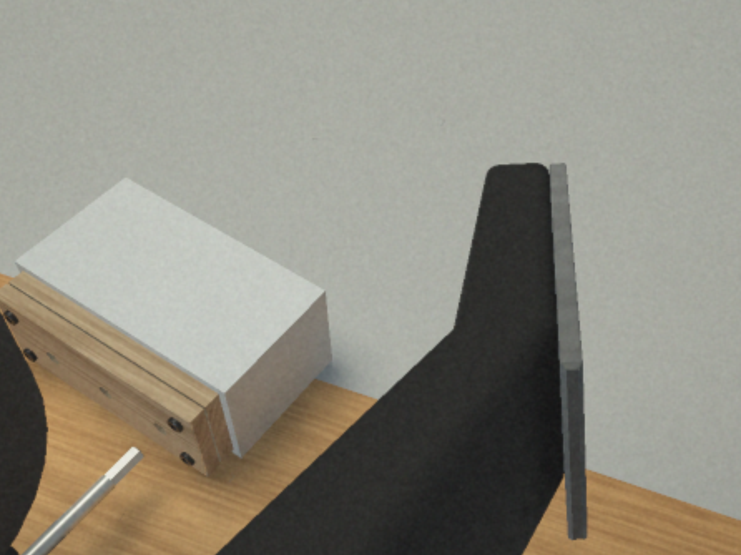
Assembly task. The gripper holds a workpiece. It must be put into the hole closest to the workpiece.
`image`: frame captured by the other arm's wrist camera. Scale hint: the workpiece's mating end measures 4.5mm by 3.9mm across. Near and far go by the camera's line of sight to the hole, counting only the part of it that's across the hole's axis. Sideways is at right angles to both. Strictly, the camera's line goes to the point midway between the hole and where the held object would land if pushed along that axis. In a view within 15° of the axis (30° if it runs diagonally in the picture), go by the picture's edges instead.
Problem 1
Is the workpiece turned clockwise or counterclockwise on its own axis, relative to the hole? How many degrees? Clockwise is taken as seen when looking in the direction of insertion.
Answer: Hard to tell from this view: probably between 9 degrees clockwise and 36 degrees counterclockwise. A closer look or another angle would help.
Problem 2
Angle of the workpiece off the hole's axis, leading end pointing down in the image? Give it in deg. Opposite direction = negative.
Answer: 0
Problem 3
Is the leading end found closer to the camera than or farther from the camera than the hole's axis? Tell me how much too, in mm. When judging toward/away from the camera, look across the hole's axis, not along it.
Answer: 0.0 mm
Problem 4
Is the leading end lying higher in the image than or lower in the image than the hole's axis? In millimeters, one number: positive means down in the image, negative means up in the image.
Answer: 0.2
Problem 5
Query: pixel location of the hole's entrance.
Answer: (160, 429)
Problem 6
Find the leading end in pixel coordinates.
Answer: (138, 451)
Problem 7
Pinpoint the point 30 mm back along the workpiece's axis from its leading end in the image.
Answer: (45, 543)
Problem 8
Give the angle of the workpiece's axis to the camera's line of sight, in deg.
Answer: 76 degrees
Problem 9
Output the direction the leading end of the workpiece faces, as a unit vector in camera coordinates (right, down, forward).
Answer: [0.51, -0.62, 0.60]
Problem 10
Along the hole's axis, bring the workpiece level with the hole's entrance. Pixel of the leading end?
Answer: (160, 429)
